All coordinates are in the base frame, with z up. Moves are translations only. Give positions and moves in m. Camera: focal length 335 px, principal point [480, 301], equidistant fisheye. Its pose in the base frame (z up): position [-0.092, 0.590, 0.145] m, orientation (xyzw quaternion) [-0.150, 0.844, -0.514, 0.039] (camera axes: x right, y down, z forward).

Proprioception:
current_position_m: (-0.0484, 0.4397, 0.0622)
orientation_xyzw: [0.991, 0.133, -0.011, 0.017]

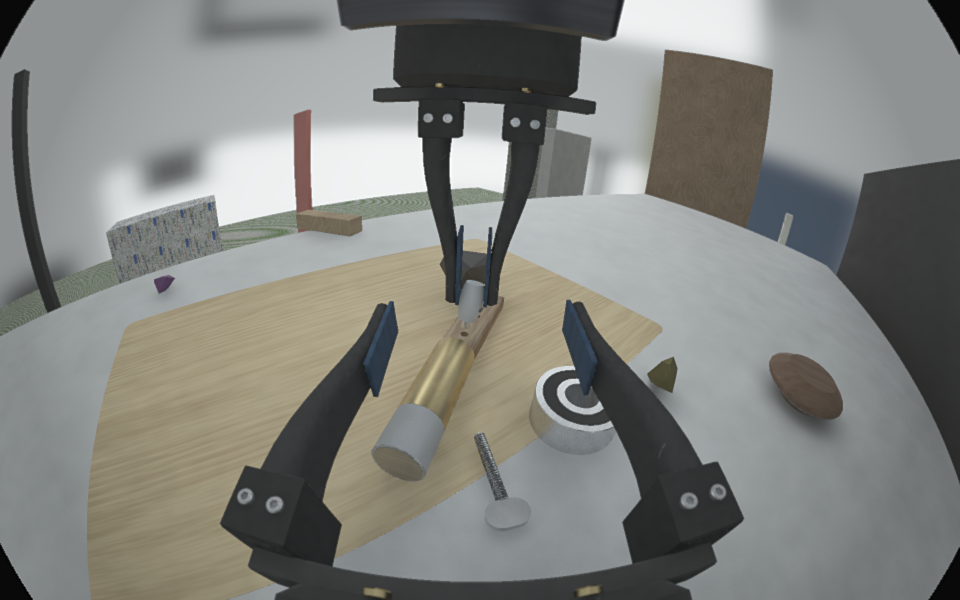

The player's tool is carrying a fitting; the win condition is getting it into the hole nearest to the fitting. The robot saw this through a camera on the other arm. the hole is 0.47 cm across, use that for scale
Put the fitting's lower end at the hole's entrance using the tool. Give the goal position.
(-0.0476, 0.4369, 0.0557)

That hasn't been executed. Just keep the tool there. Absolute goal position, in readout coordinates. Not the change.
(-0.0484, 0.4397, 0.0622)
